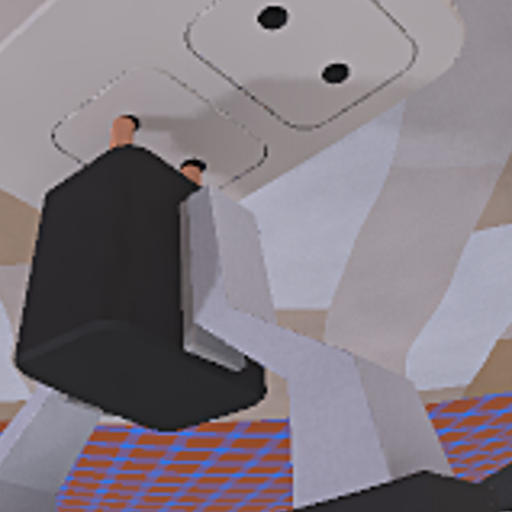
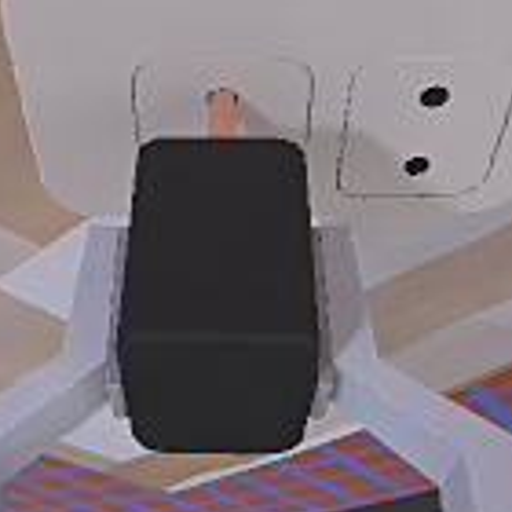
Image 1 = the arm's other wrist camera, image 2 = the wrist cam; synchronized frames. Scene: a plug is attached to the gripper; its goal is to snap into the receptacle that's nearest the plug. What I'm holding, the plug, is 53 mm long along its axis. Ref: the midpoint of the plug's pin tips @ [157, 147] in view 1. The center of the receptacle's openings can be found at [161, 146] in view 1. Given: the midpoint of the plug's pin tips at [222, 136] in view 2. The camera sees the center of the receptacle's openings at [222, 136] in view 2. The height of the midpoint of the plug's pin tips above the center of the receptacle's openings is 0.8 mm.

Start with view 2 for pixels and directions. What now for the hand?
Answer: Swing the plug's tail end 4° farther from the camera, pivoting on its tip. Move the plug 1 mm farther from the camera. Then push it straight in.
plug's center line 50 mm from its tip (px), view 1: [143, 370]
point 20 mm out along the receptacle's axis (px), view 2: [223, 226]
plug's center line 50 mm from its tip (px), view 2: [218, 386]
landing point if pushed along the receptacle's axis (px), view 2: [222, 132]
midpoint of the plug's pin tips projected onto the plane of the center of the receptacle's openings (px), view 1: [157, 144]
